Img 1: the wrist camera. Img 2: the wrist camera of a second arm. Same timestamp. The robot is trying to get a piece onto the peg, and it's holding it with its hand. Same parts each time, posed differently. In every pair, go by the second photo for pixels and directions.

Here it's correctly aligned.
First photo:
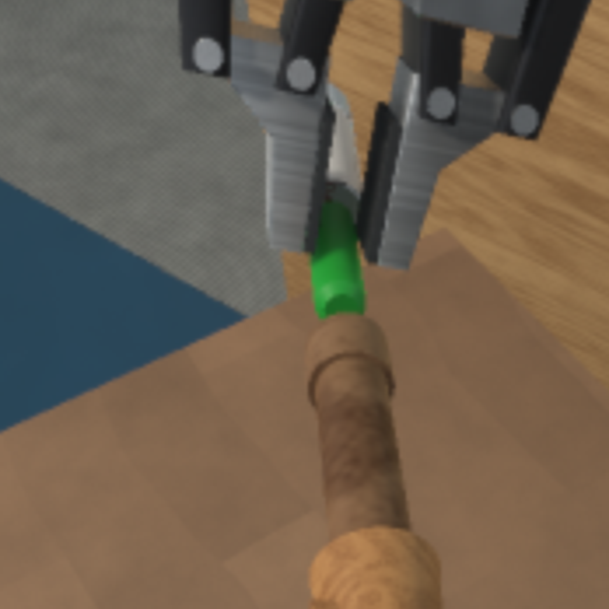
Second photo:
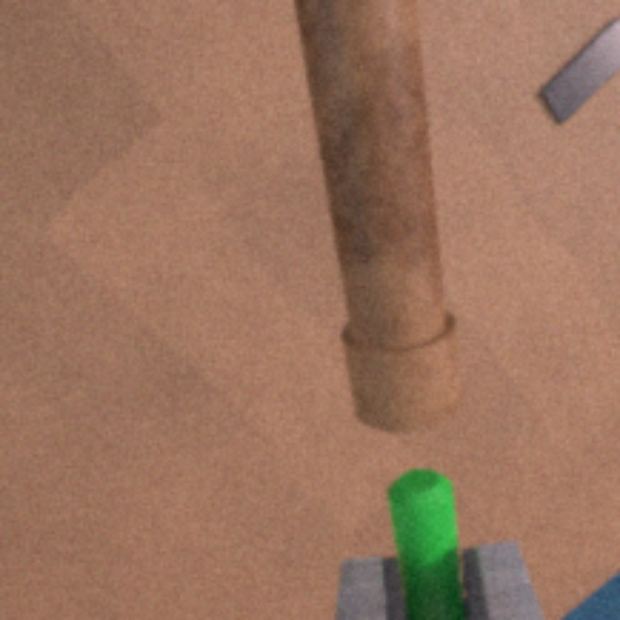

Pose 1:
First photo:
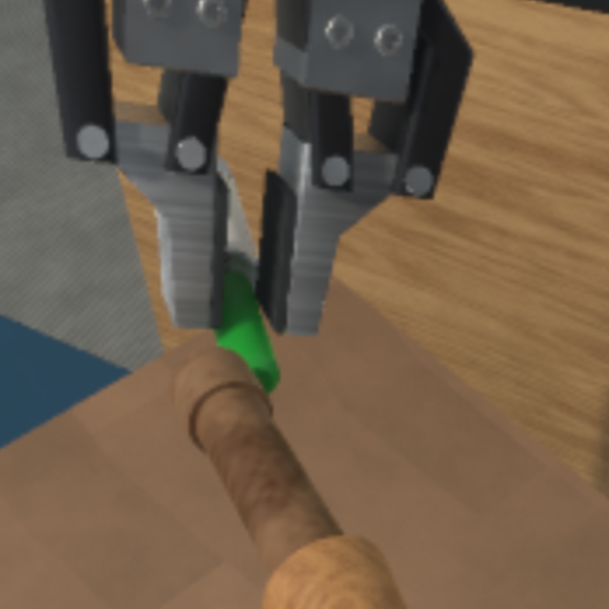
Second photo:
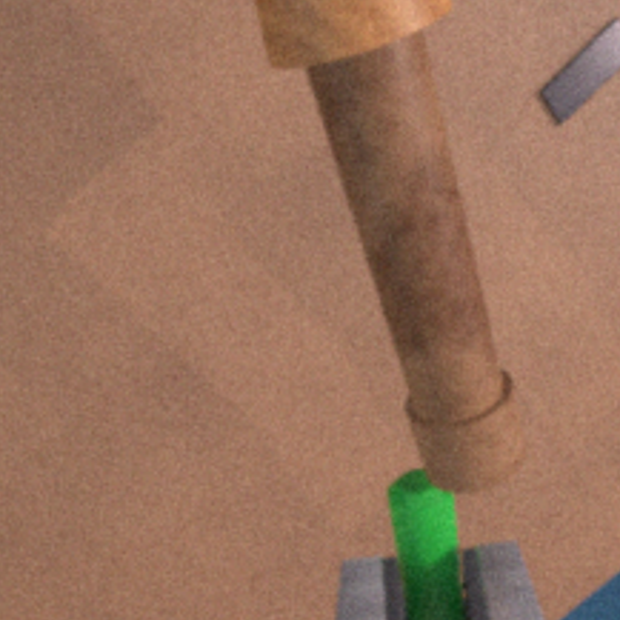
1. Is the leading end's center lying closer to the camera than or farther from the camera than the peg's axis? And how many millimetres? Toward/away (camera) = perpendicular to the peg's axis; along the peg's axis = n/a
Closer, 1 mm
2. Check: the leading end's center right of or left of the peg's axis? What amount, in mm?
Right, 9 mm
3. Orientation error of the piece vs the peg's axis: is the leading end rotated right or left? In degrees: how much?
Right, 9°
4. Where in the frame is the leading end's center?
[476, 461]
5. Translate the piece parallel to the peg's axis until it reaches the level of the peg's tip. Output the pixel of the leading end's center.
[477, 477]

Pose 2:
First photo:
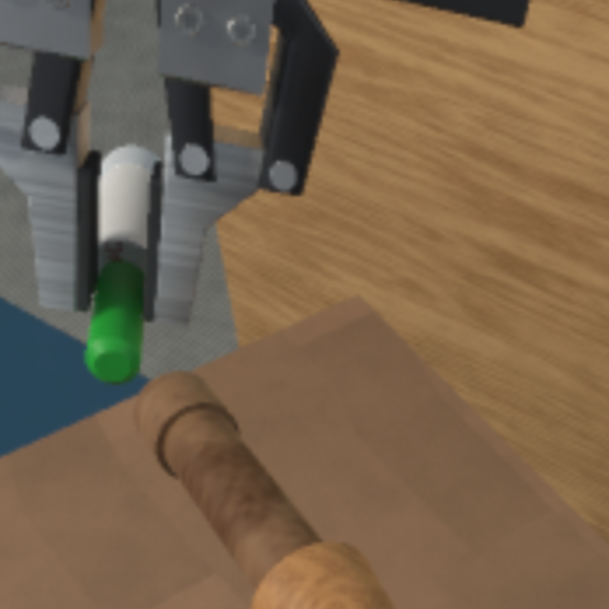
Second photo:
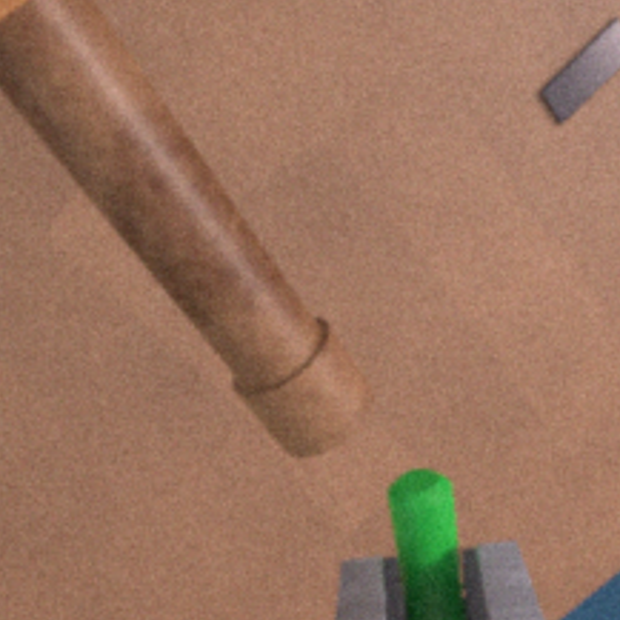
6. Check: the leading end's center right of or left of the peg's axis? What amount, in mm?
Left, 11 mm
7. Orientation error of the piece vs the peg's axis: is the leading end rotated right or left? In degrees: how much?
Right, 22°
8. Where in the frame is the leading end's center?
[328, 419]
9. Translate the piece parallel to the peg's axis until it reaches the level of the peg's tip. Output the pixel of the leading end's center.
[342, 491]

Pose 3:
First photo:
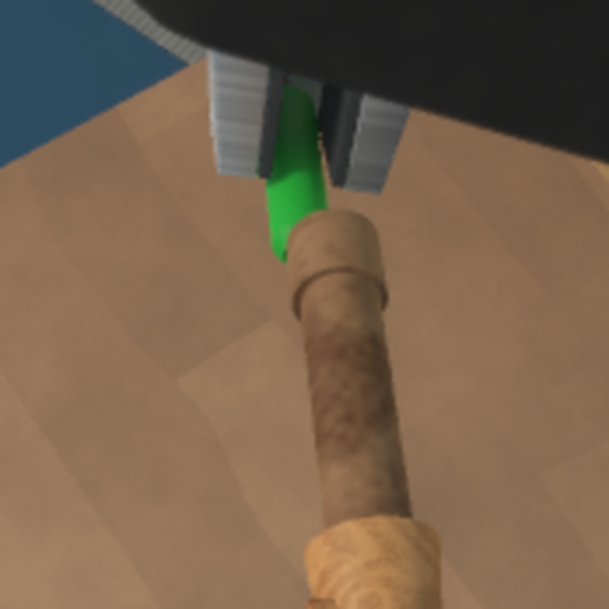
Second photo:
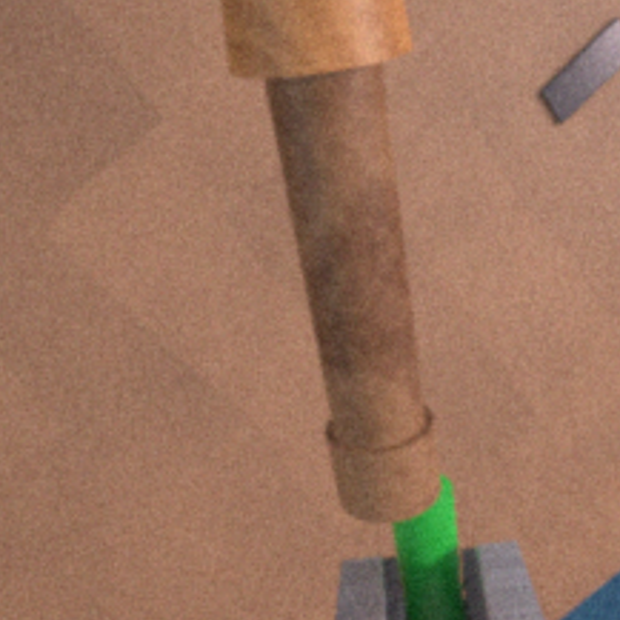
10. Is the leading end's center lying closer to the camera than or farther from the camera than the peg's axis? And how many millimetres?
Closer, 2 mm
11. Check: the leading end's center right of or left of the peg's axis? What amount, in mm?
Left, 4 mm
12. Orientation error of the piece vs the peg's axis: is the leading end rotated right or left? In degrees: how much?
0°
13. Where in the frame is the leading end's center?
[390, 492]
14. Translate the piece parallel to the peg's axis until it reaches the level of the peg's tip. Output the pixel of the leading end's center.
[390, 493]

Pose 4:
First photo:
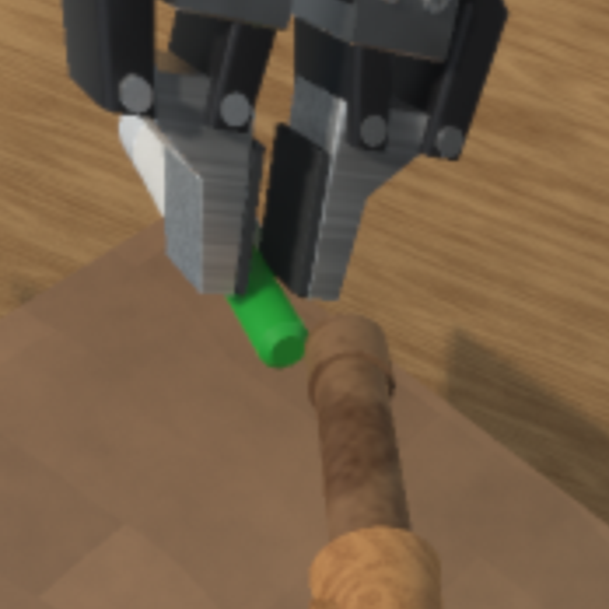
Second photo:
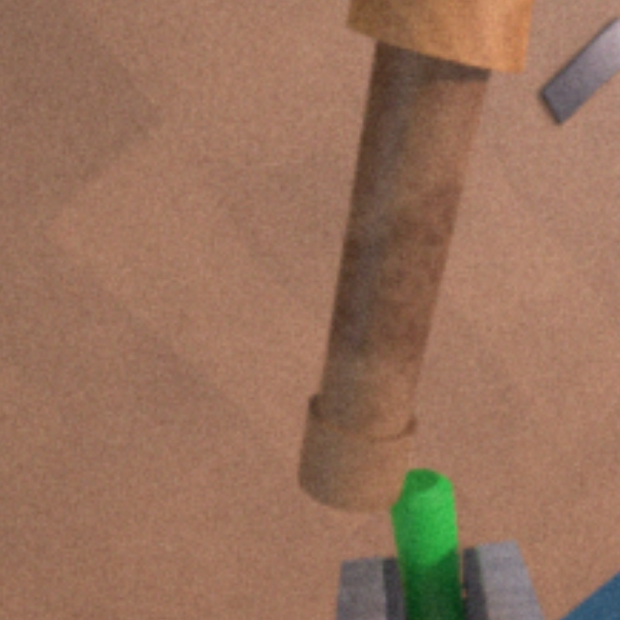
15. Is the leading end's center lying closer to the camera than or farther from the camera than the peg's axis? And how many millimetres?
Closer, 2 mm
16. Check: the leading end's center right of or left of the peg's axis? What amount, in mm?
Left, 10 mm
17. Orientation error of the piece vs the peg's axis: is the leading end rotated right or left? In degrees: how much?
Left, 19°
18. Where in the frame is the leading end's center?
[349, 483]
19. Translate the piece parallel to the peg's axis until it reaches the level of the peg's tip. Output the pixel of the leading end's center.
[351, 497]

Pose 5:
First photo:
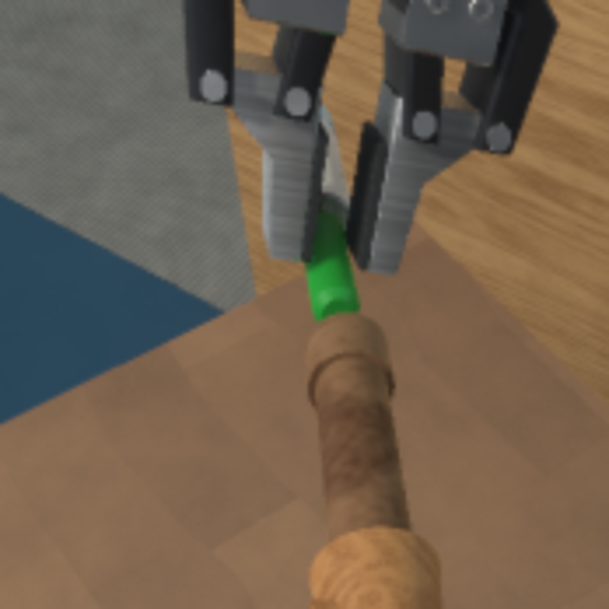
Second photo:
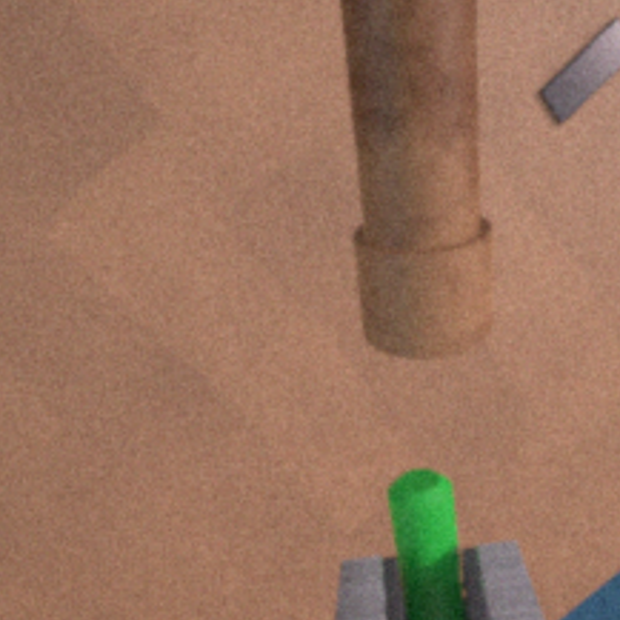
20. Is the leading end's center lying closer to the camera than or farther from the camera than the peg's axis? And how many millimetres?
Closer, 10 mm
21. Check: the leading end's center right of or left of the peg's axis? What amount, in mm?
Right, 4 mm
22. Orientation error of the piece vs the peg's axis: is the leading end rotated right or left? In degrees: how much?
Left, 3°
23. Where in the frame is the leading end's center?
[428, 330]
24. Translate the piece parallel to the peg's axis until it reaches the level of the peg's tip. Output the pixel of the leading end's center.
[448, 519]
